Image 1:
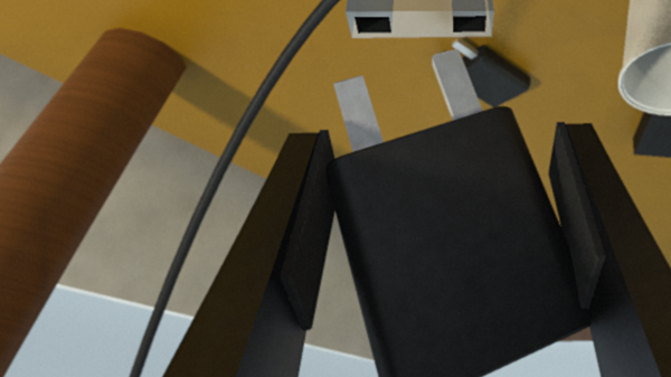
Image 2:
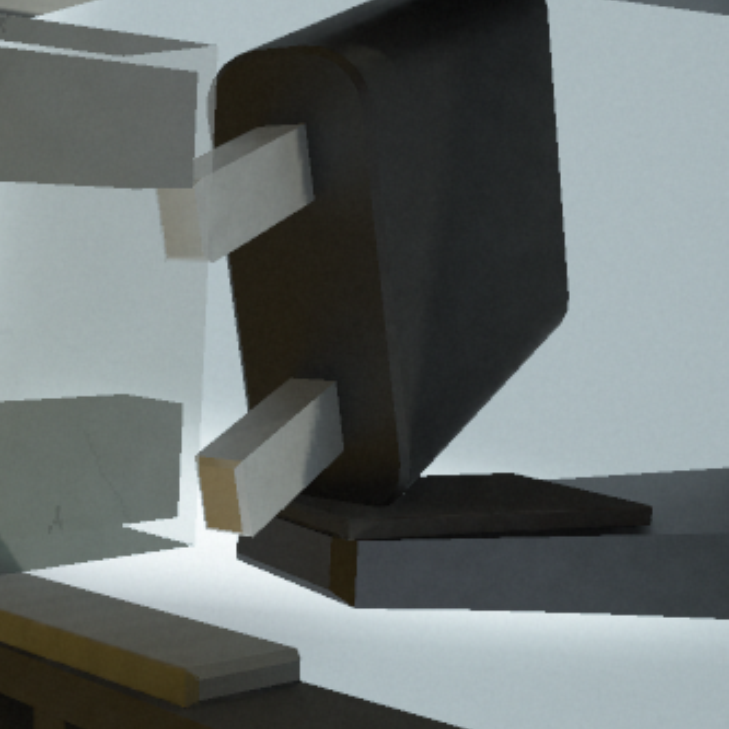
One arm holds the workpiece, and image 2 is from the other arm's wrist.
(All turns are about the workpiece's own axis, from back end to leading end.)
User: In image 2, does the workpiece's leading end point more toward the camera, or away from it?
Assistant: Toward
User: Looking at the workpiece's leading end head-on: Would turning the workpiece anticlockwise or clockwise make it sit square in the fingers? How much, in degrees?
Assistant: 2° clockwise
